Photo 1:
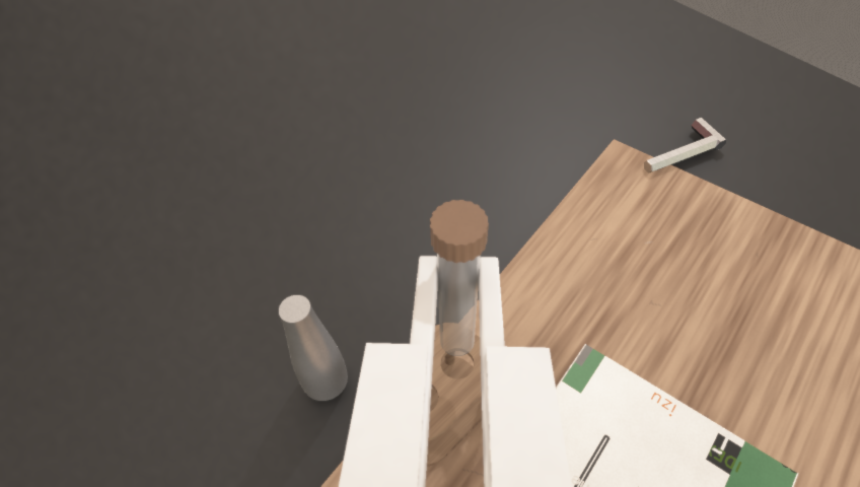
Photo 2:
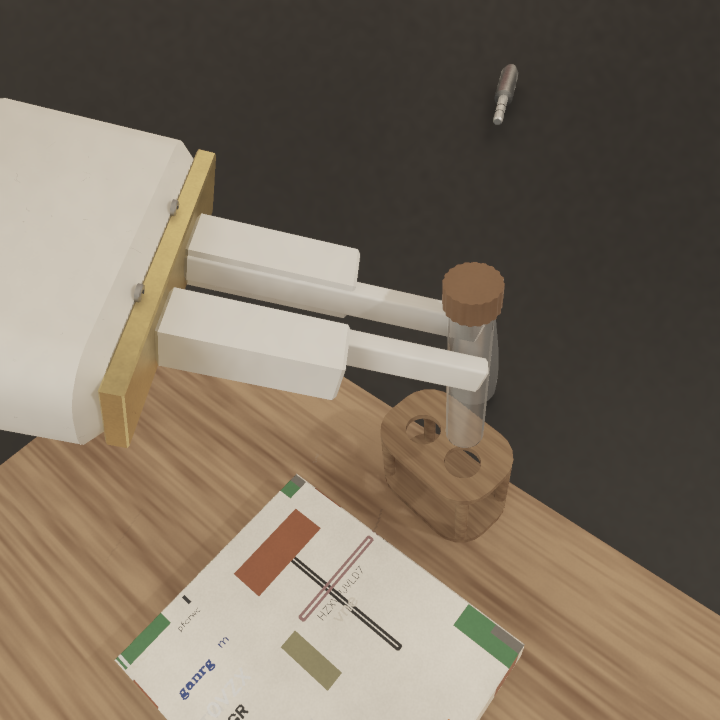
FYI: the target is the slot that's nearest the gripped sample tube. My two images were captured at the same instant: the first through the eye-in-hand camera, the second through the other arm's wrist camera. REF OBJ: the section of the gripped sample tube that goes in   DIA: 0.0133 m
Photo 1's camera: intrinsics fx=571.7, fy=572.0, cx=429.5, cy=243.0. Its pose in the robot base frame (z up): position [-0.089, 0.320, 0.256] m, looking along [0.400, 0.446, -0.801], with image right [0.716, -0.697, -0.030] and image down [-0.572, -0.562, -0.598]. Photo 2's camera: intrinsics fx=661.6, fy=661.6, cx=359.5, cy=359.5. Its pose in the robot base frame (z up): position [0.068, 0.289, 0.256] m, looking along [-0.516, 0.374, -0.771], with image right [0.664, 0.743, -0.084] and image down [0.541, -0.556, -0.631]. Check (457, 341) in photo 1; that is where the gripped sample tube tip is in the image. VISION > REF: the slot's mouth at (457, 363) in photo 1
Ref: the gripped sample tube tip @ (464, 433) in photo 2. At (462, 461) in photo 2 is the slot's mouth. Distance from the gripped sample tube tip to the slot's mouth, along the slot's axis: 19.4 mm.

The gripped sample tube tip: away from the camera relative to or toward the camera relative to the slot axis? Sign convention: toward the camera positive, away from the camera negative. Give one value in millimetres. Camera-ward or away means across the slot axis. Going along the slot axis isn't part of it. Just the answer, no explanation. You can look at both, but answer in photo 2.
-0.2
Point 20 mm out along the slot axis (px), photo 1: (457, 340)
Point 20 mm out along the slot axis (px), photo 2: (464, 433)
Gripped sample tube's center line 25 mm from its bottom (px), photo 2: (466, 391)
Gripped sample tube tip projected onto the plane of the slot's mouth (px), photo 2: (462, 461)
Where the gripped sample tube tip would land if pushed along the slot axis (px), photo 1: (456, 363)

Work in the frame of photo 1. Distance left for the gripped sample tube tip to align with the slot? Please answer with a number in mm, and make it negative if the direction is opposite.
-0.2
